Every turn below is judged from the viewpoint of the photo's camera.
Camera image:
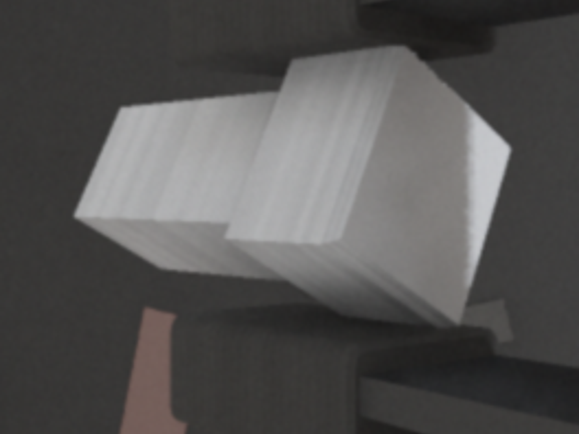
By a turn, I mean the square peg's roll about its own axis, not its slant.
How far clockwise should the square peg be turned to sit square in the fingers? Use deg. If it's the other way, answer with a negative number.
-27

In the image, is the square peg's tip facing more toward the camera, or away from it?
Away
